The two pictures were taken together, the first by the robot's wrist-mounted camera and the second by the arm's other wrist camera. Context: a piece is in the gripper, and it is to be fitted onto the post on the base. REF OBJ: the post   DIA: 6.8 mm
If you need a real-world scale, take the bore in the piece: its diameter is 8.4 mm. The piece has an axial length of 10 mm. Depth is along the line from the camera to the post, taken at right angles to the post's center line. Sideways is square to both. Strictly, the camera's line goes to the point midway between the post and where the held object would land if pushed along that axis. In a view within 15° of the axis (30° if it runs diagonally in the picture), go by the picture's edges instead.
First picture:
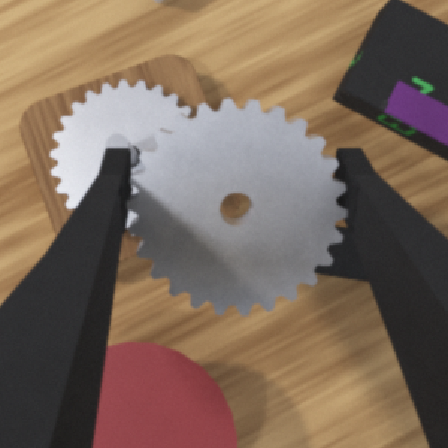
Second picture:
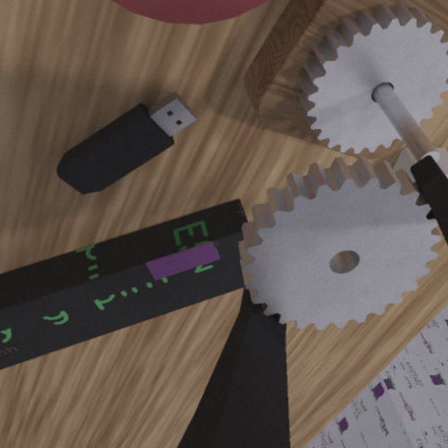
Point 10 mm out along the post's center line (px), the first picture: (112,141)
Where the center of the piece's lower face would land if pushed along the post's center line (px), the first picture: (230,203)
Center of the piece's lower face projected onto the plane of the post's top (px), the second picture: (316,198)
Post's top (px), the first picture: (117,145)
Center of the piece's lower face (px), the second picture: (335,238)

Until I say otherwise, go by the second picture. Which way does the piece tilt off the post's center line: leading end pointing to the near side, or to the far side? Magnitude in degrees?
11.5° to the far side
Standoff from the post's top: 16.0 mm
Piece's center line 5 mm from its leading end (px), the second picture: (340,250)

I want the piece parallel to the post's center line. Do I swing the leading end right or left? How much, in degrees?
1.3° left

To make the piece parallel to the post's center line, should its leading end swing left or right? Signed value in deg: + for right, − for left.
-1.3

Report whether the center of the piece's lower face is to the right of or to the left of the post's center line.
Left

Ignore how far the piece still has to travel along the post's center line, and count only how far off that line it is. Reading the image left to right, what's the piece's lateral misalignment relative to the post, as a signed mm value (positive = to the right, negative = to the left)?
-34.9 mm
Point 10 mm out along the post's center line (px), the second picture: (445,182)
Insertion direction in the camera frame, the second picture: [-0.32, -0.73, 0.61]
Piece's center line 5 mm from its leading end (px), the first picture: (235,205)
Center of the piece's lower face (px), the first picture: (234,202)
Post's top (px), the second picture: (429,159)
